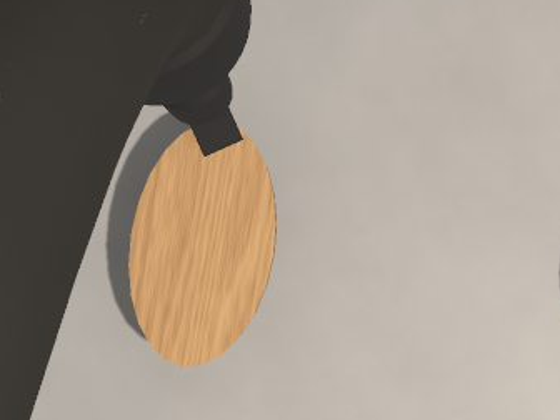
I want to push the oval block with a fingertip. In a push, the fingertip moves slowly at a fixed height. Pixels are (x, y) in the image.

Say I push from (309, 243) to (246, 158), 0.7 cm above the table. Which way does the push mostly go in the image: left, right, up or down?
up

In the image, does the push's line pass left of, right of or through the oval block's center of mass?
Right of it

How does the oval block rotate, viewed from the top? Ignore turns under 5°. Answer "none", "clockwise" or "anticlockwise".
anticlockwise
